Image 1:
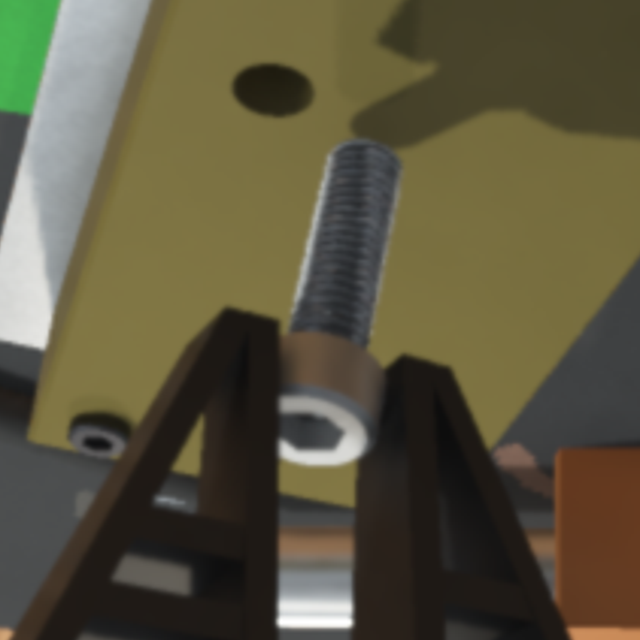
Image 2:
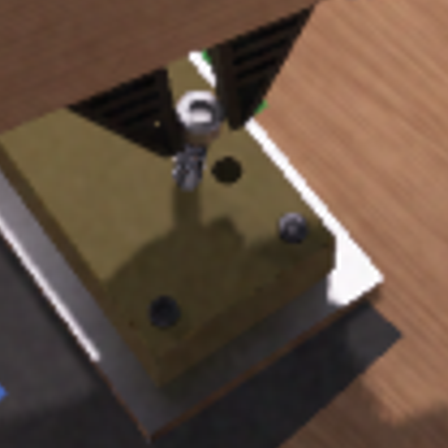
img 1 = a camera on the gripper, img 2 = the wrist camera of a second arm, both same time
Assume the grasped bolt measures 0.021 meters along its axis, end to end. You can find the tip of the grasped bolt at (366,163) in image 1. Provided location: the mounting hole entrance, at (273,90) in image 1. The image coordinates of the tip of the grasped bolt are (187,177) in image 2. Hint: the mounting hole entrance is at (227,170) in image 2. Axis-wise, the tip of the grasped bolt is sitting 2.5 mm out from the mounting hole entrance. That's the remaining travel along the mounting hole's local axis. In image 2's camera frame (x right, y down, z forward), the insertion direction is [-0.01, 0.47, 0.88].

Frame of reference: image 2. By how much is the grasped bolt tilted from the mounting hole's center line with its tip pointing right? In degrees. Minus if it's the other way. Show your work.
Tip at (187,177)
20 mm back along its center line: (199,114)
If it were straight, that would be at (184,115)
The difference has a component of 15.7 px right
At about 6.36 px/mm, that's 15.7 / 6.36 = 2.5 mm
Its back end leans asin(2.5 / 20) = 7° that way, so its tip points left
=> -7
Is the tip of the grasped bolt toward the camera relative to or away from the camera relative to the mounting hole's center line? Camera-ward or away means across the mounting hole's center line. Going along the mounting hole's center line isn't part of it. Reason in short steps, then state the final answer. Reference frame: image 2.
Image 2: tip at (187,177), mounting hole at (227,170)
Image 1: tip at (366,163), mounting hole at (273,90)
Let g be the gap along the axis, d the offset away from image 2's camera, and s the offset to the right in image 2
s ≈ -6.8 mm
In image 2 it looks -1.0 mm out along the axis: 0.48 g + 0.88 d + 0.02 s = -1.0
In image 1 it looks 3.9 mm out along the axis: 0.77 g + 0.46 d - 0.44 s = 3.9
Solving: g = 2.6 mm, d = -2.4 mm
=> toward
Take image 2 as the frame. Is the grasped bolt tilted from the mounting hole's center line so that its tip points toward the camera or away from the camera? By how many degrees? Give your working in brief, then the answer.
If it were straight, the grasped bolt would be seen about 28° from end-on
It's seen about 30° from end-on
Its back end leans 30 - 28 = 2° away from the camera, so its tip points toward the camera
=> toward, 2°
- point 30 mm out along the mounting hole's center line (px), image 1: (219,512)
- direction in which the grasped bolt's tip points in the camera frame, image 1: [0.16, -0.74, 0.65]
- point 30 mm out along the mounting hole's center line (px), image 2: (226,76)
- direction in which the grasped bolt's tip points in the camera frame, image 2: [-0.14, 0.48, 0.87]
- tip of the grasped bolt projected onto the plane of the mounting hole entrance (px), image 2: (187,184)
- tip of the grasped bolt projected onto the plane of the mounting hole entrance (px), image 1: (368,133)
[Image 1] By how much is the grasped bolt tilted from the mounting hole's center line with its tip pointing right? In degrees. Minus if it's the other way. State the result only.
+6
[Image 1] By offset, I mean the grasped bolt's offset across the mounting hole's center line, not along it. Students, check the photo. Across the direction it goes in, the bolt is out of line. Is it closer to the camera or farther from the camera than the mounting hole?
Farther
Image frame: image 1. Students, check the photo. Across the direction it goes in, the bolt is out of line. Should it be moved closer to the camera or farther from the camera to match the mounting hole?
Closer
